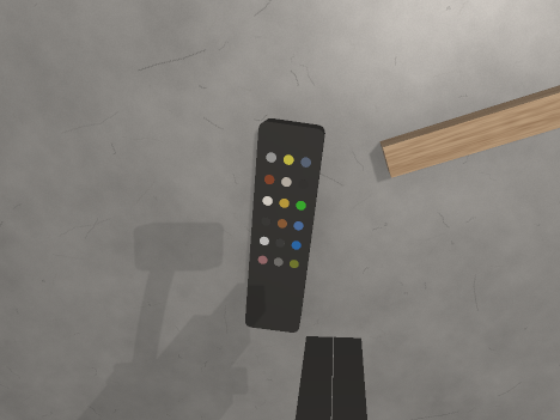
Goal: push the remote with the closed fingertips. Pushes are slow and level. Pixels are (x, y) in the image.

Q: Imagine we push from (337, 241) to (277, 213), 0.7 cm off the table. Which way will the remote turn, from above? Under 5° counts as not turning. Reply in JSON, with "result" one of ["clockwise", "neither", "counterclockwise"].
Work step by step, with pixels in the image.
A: In the image, it goes mostly left.
The center of mass is at (282, 233).
The push's line passes above the center of mass.
Pushing left, above the center of mass, turns it counterclockwise.
Answer: {"result": "counterclockwise"}
